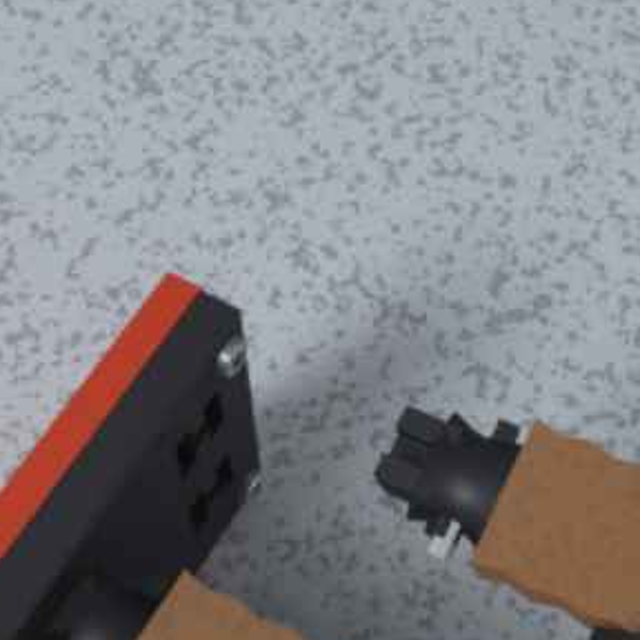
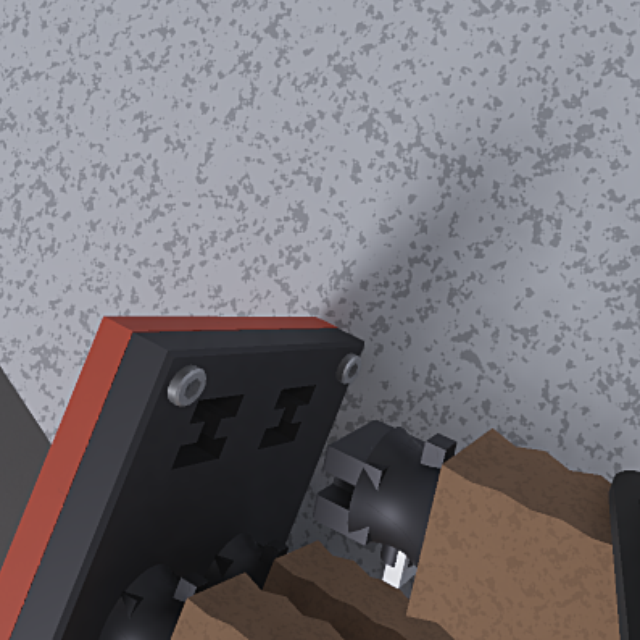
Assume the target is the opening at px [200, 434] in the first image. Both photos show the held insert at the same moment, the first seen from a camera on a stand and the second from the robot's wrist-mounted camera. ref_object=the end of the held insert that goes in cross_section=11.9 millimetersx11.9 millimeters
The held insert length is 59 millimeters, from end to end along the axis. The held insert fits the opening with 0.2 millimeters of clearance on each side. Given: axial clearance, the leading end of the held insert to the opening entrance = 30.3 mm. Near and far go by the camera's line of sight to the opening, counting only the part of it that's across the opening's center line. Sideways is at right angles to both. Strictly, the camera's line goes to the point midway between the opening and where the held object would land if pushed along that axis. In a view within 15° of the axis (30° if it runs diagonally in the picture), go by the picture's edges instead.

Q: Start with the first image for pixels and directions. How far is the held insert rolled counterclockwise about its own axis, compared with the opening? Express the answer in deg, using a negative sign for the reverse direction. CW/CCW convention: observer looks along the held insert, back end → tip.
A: 14
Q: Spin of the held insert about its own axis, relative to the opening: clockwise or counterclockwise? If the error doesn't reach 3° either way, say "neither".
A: counterclockwise
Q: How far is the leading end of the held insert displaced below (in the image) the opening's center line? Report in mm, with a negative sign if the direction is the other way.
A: -12
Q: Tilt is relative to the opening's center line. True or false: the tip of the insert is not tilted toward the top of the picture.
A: True
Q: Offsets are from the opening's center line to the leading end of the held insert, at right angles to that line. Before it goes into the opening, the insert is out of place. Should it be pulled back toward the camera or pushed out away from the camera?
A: Pushed out
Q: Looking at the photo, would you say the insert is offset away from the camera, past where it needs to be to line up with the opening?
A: No
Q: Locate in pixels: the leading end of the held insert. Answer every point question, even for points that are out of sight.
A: [394, 448]
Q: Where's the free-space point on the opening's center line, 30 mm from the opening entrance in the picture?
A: [362, 521]
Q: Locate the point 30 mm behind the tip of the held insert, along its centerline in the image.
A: [572, 528]
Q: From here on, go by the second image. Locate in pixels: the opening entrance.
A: [209, 430]
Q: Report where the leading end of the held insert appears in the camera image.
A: [343, 466]
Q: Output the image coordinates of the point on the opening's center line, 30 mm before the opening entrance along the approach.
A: [352, 508]
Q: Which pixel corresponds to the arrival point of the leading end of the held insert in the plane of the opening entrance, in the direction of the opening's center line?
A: [190, 385]
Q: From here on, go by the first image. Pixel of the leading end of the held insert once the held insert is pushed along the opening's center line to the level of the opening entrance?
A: [227, 362]
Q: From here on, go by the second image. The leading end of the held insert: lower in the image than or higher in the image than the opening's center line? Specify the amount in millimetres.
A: higher, 5 mm
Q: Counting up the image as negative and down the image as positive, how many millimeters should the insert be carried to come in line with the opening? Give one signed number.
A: +5 mm
